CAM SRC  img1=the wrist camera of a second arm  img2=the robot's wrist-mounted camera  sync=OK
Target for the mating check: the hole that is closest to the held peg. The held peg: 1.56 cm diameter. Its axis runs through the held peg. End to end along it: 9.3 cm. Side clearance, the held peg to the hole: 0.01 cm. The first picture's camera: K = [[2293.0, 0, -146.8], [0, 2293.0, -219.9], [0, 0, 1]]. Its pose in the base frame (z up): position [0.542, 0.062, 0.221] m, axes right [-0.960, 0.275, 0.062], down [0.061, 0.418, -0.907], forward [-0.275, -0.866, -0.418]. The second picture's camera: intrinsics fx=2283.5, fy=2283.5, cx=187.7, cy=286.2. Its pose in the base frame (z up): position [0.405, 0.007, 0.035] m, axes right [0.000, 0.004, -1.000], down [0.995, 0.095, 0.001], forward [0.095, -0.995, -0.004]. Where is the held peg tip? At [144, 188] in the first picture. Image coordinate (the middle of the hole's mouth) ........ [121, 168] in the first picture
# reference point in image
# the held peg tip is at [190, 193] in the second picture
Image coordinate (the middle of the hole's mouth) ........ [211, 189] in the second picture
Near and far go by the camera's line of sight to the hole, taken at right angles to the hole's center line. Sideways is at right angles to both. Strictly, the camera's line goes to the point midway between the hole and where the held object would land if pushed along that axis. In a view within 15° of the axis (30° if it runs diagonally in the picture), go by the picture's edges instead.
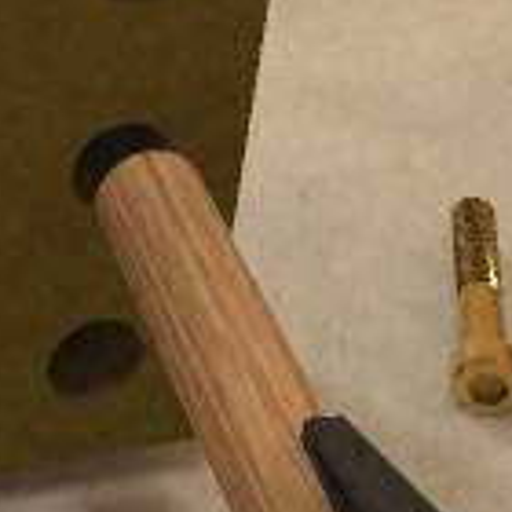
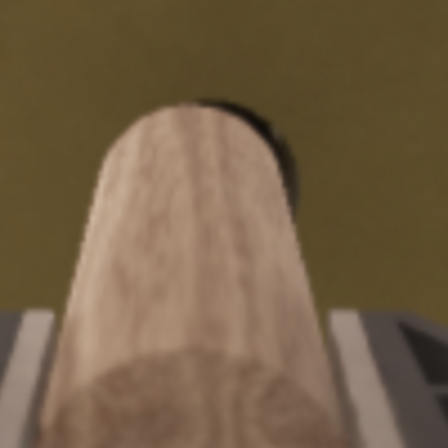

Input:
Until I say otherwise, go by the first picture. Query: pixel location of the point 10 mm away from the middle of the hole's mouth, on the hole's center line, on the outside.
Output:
[148, 208]
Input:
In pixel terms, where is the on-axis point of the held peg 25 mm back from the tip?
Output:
[197, 296]
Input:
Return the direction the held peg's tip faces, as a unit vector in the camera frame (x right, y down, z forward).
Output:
[-0.17, -0.42, 0.89]
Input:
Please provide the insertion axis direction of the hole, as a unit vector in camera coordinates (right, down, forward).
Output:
[-0.27, -0.42, 0.87]
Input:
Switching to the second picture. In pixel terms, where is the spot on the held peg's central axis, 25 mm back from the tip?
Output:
[190, 248]
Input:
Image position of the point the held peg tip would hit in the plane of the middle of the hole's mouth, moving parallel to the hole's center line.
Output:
[189, 188]
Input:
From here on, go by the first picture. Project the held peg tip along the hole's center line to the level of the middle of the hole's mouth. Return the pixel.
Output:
[123, 157]
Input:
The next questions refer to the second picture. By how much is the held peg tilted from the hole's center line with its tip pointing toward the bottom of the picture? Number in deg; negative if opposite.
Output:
-6
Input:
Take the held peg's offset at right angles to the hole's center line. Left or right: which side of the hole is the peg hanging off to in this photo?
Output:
left
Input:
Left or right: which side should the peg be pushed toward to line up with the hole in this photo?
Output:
right
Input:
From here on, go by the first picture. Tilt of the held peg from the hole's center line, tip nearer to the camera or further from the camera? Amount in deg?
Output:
further, 4 degrees
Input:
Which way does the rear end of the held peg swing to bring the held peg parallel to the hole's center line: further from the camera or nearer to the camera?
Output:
further
